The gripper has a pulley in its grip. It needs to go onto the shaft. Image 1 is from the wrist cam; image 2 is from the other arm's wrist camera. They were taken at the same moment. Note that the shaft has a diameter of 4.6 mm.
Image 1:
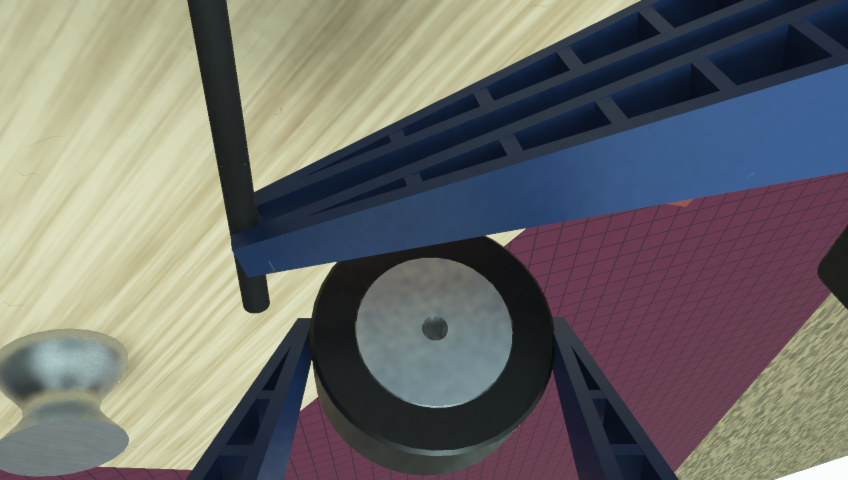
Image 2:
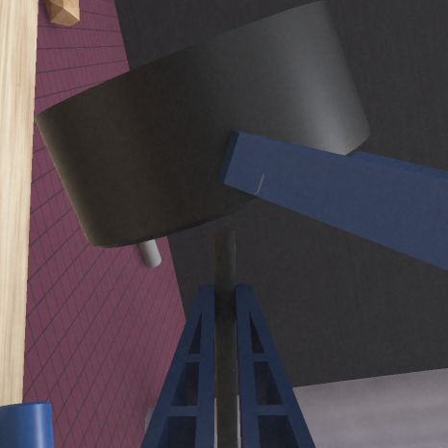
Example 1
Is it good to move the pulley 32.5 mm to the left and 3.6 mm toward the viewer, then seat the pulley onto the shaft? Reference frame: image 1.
No. Tilt the pulley's tail end 20.4 deg toward the viewer, pivoting on its leading end. Then make that move, and push it straight on.
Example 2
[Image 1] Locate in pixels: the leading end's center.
(435, 328)
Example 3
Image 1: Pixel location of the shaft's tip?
(256, 303)
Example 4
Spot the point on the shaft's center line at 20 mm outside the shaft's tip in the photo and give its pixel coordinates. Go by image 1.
(268, 374)
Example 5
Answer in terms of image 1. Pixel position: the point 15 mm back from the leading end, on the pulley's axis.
(427, 352)
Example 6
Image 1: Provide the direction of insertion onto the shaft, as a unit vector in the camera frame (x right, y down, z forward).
[0.05, -0.74, -0.67]
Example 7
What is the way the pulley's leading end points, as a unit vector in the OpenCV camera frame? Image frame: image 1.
[0.10, -0.46, -0.88]
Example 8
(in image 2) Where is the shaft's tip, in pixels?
(224, 229)
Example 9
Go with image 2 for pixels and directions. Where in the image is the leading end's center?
(228, 187)
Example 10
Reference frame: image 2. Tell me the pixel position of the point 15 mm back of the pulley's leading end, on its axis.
(194, 100)
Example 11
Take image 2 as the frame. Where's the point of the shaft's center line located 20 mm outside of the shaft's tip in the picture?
(222, 135)
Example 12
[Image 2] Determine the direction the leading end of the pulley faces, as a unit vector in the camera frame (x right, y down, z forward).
[0.36, 0.91, 0.18]
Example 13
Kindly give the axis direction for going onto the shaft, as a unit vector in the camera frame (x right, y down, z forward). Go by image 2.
[0.02, 0.99, 0.17]
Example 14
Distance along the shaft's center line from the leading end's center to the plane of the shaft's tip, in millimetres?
13.0 mm
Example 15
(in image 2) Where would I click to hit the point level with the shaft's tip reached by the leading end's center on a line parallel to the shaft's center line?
(229, 265)
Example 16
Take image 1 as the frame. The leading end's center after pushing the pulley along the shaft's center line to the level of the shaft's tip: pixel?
(439, 281)
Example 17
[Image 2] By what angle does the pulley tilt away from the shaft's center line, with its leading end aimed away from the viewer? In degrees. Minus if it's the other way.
1.7
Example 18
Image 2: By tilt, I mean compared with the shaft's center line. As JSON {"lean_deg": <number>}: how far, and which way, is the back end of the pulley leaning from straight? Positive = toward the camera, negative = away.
{"lean_deg": 1.7}
